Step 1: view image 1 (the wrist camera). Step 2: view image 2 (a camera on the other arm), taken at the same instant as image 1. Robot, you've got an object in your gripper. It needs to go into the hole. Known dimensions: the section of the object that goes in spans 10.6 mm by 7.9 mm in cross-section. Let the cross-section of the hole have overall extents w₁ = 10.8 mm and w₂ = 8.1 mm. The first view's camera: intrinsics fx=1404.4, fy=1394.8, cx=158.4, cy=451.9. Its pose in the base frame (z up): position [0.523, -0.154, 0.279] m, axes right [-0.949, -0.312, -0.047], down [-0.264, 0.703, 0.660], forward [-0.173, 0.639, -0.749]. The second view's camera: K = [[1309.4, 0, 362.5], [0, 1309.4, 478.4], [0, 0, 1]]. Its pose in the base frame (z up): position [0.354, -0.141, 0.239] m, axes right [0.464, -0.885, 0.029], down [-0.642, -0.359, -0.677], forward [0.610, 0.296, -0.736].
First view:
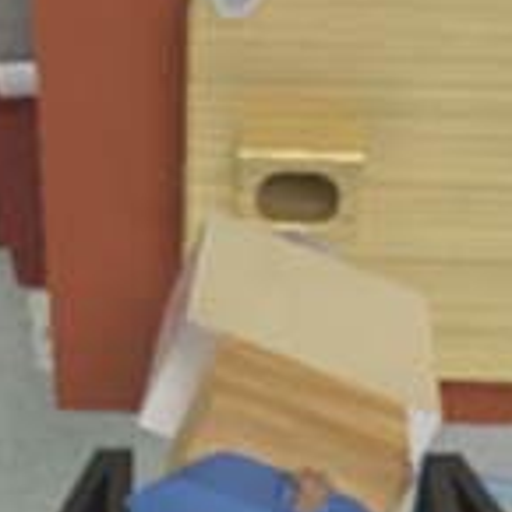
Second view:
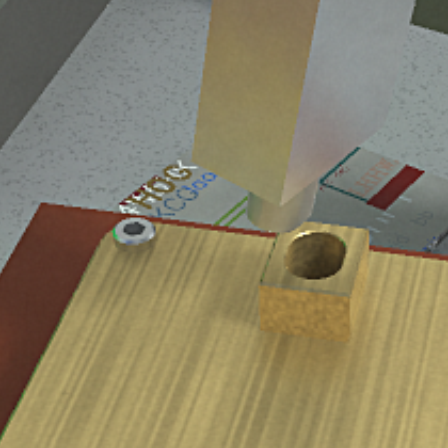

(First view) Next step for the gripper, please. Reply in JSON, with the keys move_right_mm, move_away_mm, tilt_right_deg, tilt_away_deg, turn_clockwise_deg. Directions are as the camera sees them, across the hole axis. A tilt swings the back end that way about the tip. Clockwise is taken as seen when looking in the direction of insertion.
{"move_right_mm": 0.4, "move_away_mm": -5.1, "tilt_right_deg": 3, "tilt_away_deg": 10, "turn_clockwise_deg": -20}
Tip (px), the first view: [297, 262]
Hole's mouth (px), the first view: [297, 200]
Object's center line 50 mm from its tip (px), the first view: [284, 475]
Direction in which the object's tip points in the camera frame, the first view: [0.11, -0.52, 0.85]
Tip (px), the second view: [278, 213]
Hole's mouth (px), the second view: [315, 254]
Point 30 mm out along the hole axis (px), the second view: [316, 61]
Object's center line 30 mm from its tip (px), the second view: [317, 9]
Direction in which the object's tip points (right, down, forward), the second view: [-0.20, 0.69, 0.70]
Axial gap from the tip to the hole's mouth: 6 mm
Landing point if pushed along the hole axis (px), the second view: [279, 250]
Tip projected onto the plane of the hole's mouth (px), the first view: [296, 234]
